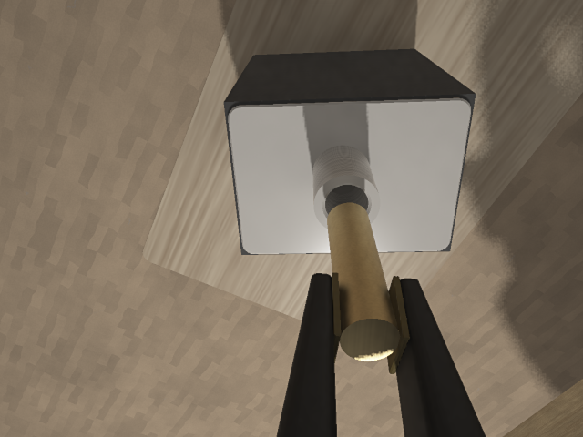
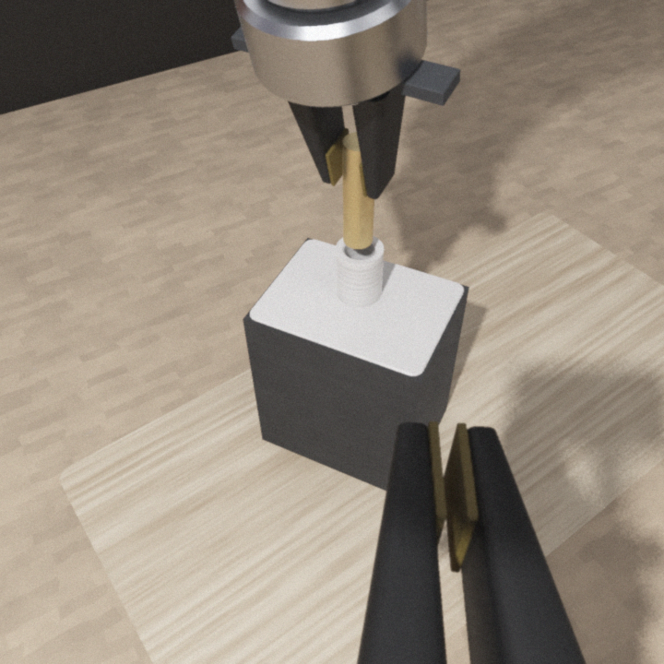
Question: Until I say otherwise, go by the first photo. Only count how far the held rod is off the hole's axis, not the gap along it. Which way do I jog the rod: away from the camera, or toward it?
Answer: toward
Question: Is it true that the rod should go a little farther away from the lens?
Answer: No
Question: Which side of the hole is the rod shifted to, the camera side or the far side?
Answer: The far side, 2.1 mm.
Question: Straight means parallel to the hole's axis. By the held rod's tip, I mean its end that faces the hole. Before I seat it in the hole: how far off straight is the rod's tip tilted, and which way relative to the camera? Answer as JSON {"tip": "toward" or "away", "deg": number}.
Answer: {"tip": "toward", "deg": 2}
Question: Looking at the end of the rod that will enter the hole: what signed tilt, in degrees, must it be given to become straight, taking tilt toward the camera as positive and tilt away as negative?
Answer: -2°
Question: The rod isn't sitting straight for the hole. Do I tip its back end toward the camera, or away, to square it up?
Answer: Toward
